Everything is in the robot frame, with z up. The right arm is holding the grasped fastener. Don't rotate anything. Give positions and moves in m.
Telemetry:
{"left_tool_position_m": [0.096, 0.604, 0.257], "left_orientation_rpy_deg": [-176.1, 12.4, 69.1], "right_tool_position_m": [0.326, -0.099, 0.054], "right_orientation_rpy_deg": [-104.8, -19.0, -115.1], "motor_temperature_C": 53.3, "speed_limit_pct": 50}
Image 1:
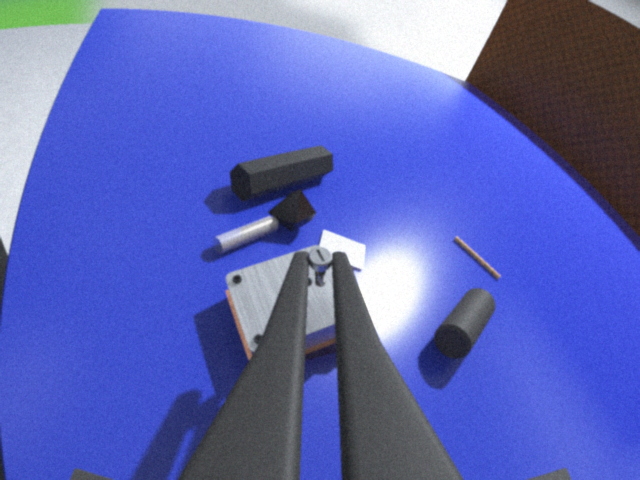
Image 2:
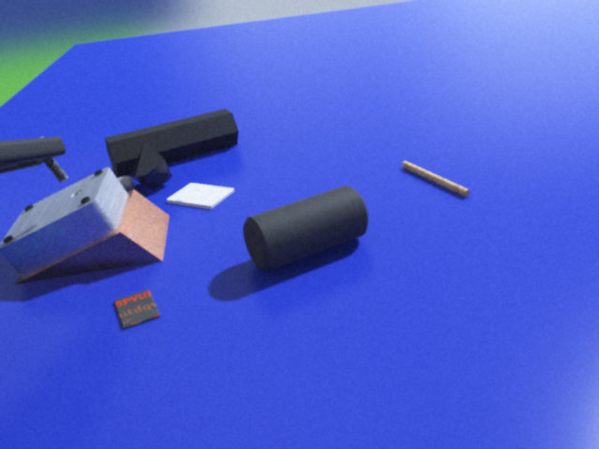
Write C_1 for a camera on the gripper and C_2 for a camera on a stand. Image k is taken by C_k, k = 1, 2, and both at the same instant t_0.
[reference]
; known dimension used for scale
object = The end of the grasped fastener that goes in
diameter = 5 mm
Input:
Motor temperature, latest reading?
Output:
53.3 C
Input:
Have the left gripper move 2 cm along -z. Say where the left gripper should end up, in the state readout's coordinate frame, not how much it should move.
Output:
[0.096, 0.604, 0.237]
